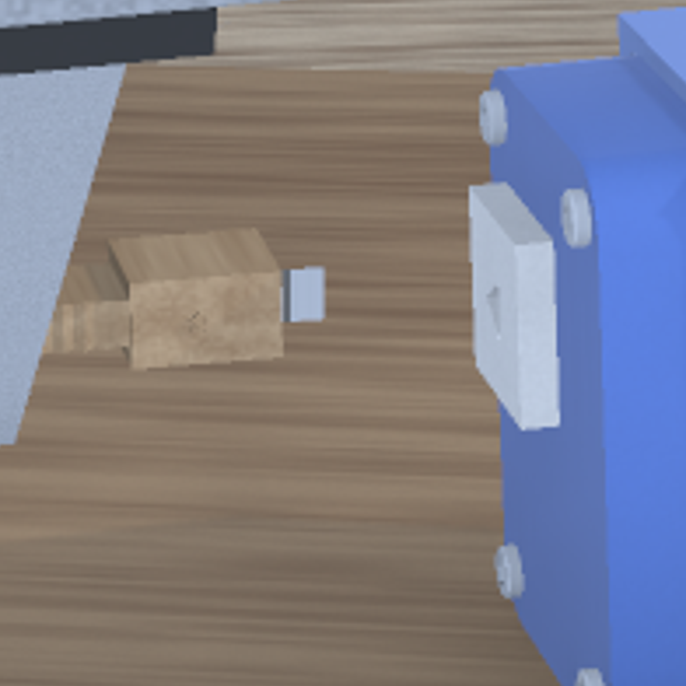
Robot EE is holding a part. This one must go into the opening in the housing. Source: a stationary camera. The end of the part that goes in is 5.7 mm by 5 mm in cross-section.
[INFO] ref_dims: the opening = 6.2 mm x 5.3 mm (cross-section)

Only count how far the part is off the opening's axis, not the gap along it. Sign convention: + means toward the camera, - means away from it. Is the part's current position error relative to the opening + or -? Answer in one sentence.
The error is -.

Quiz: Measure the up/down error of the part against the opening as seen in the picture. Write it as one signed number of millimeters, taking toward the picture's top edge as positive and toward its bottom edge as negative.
+3.9 mm
